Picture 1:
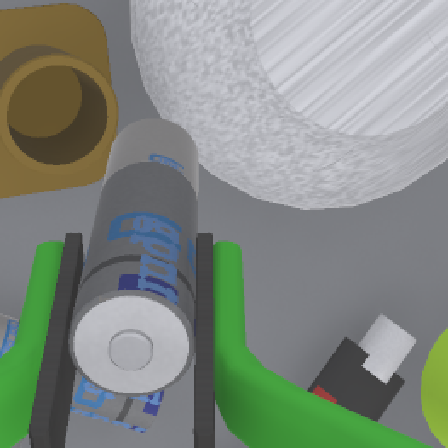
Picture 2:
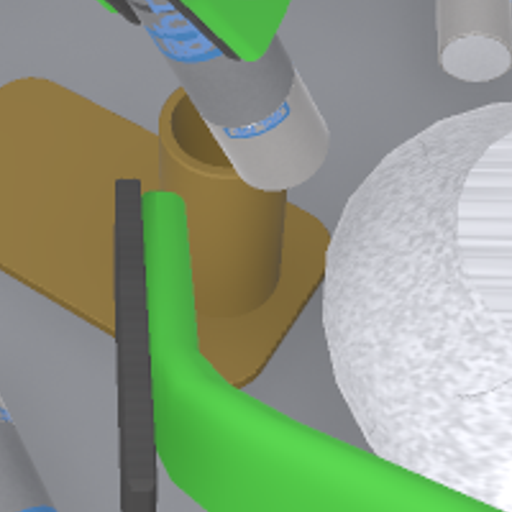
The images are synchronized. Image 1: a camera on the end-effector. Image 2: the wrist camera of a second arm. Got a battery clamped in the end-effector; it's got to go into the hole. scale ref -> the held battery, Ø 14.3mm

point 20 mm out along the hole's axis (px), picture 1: (72, 130)
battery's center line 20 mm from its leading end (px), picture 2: (234, 68)
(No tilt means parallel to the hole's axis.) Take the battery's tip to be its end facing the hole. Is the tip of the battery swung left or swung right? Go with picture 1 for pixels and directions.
It's swung right.
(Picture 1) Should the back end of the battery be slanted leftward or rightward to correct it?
It should be slanted rightward.
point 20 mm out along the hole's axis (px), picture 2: (228, 36)
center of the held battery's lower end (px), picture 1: (154, 158)
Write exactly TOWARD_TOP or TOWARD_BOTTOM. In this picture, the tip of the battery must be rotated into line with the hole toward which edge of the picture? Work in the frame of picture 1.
TOWARD_BOTTOM
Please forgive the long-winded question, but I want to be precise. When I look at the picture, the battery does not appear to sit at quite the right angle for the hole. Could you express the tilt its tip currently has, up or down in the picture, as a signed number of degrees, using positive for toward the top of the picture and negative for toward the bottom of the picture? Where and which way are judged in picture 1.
+16°
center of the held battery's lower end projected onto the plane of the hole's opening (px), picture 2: (277, 195)
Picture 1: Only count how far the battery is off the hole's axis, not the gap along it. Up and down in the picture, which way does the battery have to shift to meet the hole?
Up
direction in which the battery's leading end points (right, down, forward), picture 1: [0.00, -0.35, 0.94]
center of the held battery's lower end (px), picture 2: (281, 148)
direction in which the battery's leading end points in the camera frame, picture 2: [0.41, 0.62, 0.67]
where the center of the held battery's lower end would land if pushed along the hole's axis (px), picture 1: (141, 148)
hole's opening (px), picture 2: (225, 123)
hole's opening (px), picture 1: (58, 115)
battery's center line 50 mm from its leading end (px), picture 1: (131, 346)
